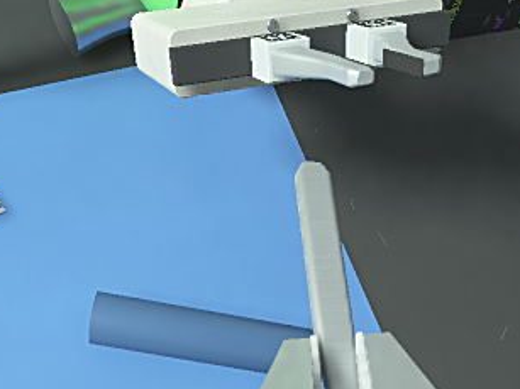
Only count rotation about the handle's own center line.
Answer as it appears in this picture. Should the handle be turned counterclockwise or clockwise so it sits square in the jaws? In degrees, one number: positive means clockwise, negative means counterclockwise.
-13.8
